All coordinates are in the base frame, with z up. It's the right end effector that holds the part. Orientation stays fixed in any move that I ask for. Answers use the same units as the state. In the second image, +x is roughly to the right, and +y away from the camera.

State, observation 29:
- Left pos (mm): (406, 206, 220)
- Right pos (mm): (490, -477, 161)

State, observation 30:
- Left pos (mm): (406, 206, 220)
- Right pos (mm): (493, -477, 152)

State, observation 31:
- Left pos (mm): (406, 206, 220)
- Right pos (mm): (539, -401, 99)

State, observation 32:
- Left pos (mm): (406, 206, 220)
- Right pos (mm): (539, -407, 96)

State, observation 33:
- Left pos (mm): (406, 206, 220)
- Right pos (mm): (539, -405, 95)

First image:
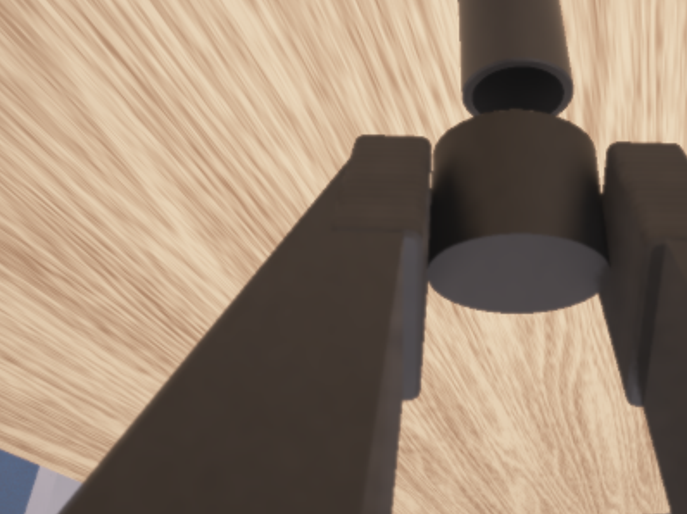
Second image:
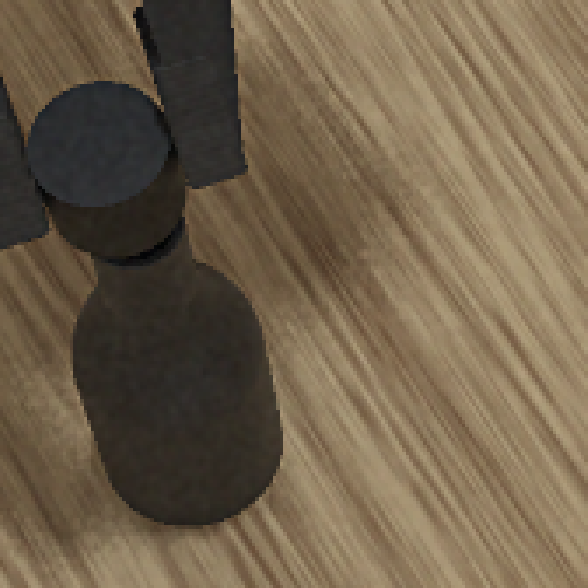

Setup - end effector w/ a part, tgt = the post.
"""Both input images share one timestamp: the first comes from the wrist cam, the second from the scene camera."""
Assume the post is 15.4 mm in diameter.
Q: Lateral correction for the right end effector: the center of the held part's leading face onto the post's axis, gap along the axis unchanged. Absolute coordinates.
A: (540, -404, 95)

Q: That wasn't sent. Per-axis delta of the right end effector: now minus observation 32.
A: (0, 2, -1)

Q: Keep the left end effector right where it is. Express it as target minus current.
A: (0, 0, 0)
